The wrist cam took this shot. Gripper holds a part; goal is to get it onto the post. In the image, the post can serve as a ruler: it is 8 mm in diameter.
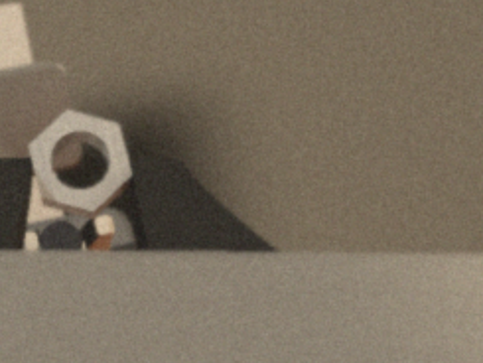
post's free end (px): (61, 241)
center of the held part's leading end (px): (80, 170)
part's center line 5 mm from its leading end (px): (80, 162)
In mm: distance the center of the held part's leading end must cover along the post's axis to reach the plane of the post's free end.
Hard to tell from nearly end-on: roughly 31 to 51 mm. A side view would help.
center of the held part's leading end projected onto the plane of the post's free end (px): (80, 218)
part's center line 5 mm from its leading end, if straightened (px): (80, 162)
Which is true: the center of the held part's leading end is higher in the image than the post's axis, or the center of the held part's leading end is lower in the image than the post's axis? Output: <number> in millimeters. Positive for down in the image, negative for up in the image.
-4
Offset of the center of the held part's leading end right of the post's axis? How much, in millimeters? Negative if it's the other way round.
+3
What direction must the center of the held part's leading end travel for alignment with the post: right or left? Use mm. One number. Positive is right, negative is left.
-3
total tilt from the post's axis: 0°
